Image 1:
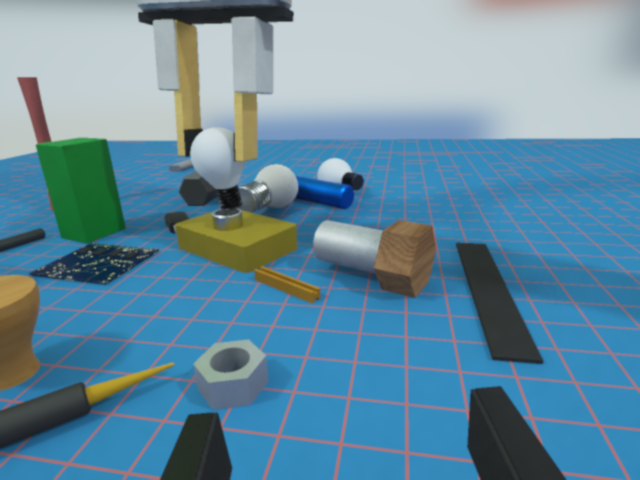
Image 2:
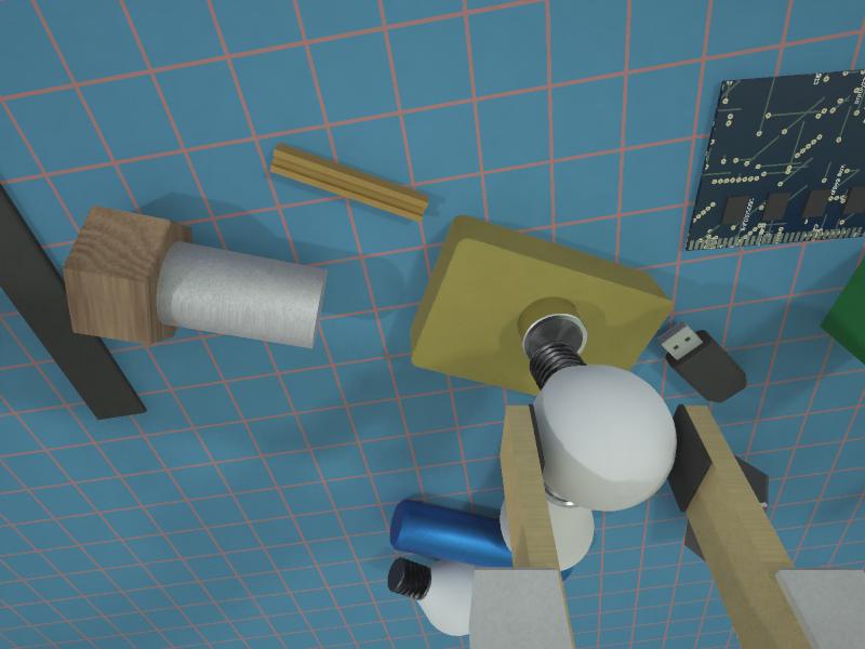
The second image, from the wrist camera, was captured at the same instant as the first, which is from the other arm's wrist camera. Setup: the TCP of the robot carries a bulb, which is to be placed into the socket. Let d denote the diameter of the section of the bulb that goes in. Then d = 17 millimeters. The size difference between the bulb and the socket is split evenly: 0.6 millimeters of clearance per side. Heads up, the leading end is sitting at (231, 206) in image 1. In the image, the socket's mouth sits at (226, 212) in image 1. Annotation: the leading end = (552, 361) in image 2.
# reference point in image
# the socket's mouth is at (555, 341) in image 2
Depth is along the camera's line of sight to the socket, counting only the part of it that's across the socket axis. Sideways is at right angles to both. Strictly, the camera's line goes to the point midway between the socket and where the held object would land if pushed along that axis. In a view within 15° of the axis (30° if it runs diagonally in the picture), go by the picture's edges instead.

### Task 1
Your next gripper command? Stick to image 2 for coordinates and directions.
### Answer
Swing the bulb's tail end 6 deg left and 5 deg to the far side, pivoting on its leading end. Move the bulb 3.2 mm right and 5.4 mm to the near side. Then push it straight in.
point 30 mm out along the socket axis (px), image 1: (222, 171)
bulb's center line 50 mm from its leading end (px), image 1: (214, 140)
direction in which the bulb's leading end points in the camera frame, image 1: [0.14, 0.88, 0.45]
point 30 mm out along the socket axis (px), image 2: (580, 403)
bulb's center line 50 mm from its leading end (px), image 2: (615, 463)
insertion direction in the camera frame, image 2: [-0.04, -0.56, 0.83]
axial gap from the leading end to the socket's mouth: 2.7 mm
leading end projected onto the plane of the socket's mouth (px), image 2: (551, 356)
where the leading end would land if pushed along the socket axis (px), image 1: (232, 209)
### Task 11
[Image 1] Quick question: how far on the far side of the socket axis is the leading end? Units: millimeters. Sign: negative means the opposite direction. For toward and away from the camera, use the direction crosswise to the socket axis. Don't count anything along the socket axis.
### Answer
4.9
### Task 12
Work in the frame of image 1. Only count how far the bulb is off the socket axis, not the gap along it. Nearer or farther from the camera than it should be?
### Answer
farther
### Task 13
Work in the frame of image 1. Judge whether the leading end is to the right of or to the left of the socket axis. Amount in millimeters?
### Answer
right, 4.0 mm
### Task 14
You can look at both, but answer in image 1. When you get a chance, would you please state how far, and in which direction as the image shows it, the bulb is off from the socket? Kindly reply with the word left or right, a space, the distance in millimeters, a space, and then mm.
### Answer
right 4.0 mm
